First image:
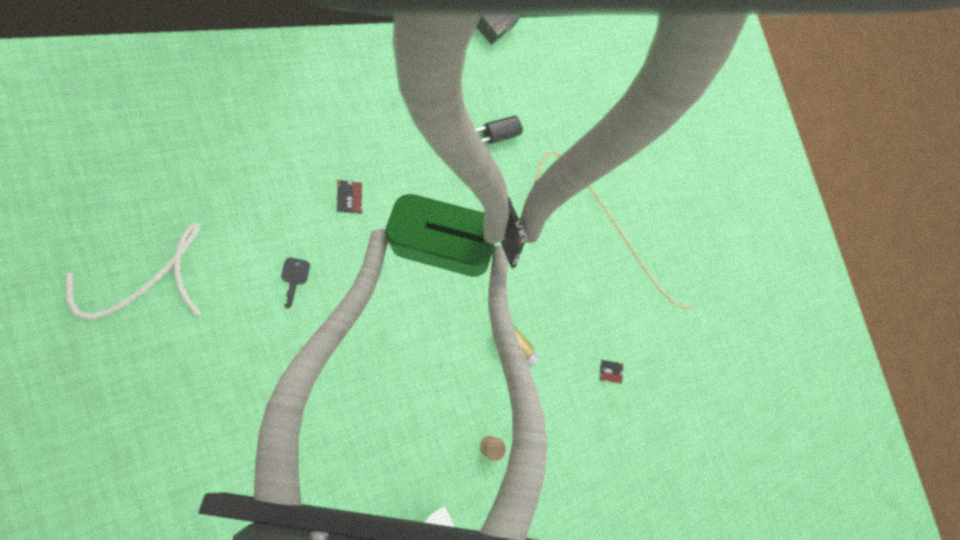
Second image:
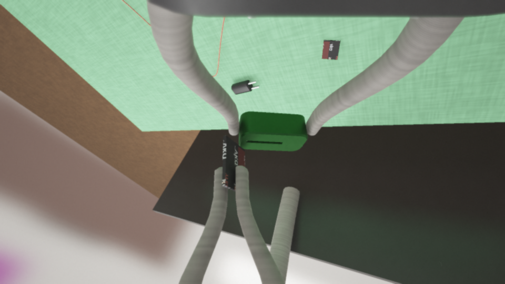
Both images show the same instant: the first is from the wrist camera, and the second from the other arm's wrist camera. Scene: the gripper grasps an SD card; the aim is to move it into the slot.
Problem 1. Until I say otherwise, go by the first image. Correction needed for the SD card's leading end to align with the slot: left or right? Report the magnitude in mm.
20.0 mm left

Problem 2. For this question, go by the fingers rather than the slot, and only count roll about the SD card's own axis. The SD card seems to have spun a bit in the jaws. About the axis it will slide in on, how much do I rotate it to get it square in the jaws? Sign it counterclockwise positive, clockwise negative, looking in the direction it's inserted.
-19.5°

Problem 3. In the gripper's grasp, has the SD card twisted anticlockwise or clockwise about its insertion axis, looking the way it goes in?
Anticlockwise

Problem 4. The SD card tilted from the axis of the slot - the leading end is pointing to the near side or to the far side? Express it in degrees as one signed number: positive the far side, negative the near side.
0.0

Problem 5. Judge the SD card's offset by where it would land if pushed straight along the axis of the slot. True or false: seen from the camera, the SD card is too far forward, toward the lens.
True

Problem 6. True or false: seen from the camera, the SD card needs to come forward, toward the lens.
False

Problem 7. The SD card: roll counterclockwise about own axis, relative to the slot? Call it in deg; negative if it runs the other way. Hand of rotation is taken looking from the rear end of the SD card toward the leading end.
-53.9

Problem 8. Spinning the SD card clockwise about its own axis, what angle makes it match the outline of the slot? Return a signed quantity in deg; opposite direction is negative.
-53.9
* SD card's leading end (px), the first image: (502, 241)
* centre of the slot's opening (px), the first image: (454, 232)
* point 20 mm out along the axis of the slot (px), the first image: (453, 210)
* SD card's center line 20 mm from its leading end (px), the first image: (507, 221)
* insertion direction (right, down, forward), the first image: [-0.01, 0.31, 0.95]
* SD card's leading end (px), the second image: (234, 143)
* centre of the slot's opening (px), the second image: (264, 142)
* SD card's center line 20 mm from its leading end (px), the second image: (234, 171)
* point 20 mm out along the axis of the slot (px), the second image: (266, 170)
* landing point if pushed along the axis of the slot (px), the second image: (234, 141)
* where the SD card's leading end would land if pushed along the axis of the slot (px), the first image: (502, 242)
